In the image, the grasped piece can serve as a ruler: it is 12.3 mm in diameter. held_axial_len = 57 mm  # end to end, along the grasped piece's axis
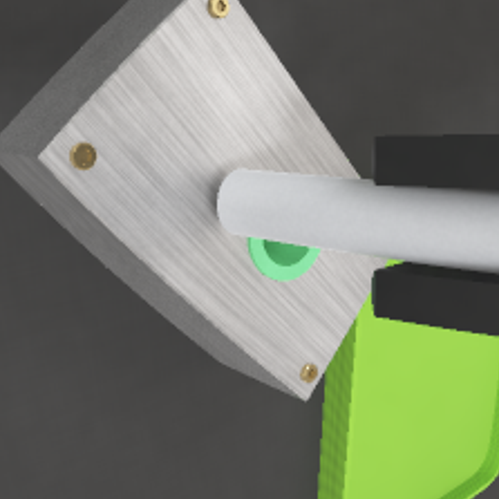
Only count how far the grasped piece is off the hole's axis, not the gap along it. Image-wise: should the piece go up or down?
Down
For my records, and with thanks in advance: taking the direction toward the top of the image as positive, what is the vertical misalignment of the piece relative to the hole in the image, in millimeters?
+4 mm
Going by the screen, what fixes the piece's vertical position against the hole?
Bring it lower
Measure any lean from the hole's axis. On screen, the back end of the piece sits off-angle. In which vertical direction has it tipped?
Up
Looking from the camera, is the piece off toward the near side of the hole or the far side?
Near side
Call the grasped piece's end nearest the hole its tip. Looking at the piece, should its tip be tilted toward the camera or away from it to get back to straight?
away
